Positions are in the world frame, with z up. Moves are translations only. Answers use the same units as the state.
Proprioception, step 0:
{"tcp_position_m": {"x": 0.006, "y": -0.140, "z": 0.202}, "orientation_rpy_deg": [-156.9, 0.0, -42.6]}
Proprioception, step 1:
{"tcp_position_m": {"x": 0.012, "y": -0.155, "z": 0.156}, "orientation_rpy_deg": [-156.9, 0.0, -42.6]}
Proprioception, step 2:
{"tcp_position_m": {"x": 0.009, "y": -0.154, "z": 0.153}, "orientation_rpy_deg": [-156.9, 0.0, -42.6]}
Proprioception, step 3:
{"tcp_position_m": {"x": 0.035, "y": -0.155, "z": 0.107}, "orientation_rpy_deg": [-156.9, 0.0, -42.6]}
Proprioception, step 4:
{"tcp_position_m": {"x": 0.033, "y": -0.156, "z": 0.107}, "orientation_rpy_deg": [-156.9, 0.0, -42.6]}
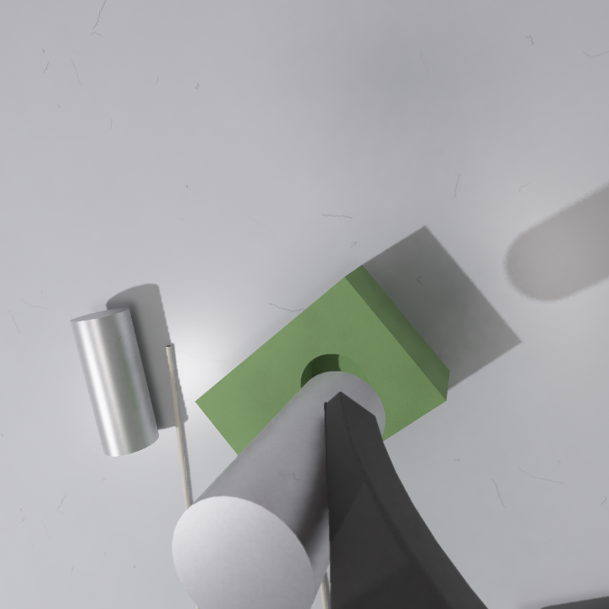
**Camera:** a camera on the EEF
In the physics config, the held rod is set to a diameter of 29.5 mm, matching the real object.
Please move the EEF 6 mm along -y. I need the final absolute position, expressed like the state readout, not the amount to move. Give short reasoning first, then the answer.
Now at {"x": 0.033, "y": -0.156, "z": 0.107}
Move by {"x": 0.000, "y": -0.006, "z": 0.000}
x: 0.033 + 0.000 = 0.033
y: -0.156 - 0.006 = -0.162
z: 0.107 + 0.000 = 0.107
=> {"x": 0.033, "y": -0.162, "z": 0.107}
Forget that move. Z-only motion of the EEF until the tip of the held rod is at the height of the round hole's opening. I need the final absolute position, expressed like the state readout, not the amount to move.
{"x": 0.033, "y": -0.156, "z": 0.062}
